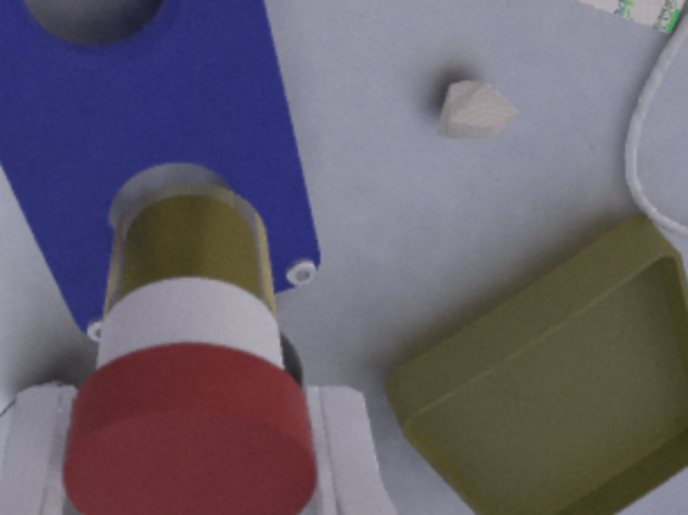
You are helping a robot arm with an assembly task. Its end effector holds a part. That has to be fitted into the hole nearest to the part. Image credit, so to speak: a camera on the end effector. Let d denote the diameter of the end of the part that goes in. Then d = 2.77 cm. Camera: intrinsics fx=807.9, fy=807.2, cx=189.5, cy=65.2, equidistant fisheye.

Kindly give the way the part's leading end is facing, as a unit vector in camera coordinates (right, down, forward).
[0.00, -0.43, 0.90]

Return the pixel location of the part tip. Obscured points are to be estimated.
[189, 241]

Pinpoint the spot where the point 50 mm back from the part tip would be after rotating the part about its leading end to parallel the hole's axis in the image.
[242, 464]

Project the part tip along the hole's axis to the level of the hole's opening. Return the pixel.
[173, 168]

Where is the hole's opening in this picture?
[174, 223]

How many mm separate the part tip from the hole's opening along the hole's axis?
24.6 mm

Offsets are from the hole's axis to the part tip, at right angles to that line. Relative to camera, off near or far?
Near

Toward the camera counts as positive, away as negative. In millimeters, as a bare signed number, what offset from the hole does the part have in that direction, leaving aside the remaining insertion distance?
14.0

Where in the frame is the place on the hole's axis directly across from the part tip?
[190, 299]

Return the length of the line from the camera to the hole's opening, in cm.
17.5 cm

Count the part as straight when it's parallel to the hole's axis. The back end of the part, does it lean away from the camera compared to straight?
No

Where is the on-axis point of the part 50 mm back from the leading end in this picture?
[189, 465]

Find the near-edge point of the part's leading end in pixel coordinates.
[178, 186]
